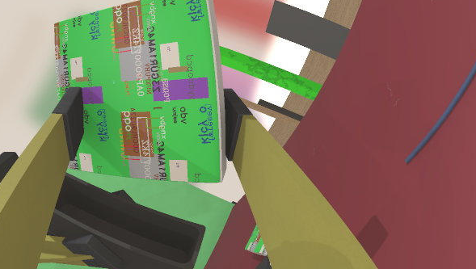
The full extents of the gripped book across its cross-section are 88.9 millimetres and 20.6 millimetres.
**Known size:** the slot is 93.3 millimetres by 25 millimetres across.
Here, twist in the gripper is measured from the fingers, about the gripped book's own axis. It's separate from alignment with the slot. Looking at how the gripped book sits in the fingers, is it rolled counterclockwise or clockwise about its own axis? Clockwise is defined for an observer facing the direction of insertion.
clockwise
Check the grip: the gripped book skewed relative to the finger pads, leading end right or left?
right
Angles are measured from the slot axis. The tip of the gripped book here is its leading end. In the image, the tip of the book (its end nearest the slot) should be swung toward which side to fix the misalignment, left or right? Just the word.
left
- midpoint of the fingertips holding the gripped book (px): (151, 110)
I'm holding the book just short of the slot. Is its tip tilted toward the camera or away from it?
Toward the camera.
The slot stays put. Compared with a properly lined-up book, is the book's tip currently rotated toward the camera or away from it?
The tip is rotated 26.7° toward the camera.
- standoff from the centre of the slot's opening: 24.7 mm
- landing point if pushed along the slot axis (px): (136, 198)
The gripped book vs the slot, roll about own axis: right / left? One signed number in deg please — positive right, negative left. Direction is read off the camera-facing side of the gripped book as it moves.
-2.5
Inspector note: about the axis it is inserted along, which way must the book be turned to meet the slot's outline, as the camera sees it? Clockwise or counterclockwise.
counterclockwise
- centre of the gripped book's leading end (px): (139, 171)
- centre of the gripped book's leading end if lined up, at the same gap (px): (116, 191)
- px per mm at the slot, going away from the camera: 1.5
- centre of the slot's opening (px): (115, 217)
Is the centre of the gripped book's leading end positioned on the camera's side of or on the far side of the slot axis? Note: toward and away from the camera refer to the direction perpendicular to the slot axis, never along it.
far side
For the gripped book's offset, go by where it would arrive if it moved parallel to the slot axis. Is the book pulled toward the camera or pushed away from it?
pushed
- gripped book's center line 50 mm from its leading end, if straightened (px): (149, 88)
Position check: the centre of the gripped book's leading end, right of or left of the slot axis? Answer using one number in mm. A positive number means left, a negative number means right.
-11.1
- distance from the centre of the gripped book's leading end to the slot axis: 18.9 mm
